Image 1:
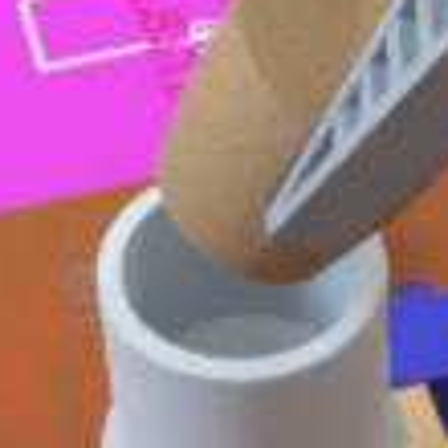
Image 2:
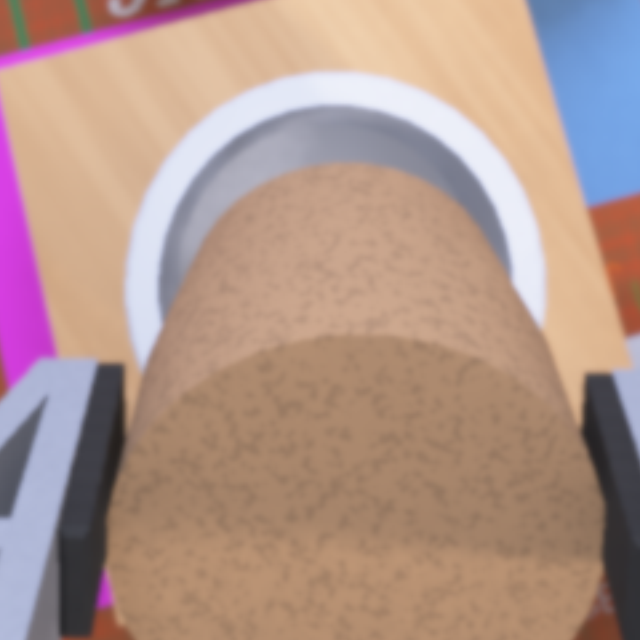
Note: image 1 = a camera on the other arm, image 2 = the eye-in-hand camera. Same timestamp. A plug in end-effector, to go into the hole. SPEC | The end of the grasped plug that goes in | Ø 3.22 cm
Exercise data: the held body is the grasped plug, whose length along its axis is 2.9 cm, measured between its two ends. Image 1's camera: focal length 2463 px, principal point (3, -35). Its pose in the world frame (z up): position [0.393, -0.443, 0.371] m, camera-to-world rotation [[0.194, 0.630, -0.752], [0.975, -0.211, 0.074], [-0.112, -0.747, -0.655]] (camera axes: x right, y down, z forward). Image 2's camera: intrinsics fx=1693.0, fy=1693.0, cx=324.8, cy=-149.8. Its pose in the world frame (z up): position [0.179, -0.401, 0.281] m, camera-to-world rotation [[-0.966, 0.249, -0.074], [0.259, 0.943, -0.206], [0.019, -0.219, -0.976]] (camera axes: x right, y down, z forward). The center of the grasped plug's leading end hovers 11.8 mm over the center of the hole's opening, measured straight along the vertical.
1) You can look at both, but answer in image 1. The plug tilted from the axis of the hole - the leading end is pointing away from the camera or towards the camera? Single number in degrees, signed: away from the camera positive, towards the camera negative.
1
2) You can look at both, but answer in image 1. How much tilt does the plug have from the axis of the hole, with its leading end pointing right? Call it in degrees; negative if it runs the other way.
-31
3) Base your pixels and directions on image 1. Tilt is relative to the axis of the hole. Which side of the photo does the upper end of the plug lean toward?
The right.
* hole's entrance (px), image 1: (241, 264)
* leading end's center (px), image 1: (245, 202)
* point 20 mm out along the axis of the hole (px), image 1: (233, 161)
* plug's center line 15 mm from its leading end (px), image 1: (301, 131)
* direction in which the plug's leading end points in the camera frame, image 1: [-0.42, 0.66, 0.62]
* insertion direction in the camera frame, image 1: [0.11, 0.75, 0.66]
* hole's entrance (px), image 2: (336, 283)
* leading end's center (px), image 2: (344, 302)
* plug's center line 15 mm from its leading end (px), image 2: (349, 414)
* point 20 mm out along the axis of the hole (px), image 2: (342, 291)
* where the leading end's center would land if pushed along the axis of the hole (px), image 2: (340, 296)
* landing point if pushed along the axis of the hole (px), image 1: (249, 262)
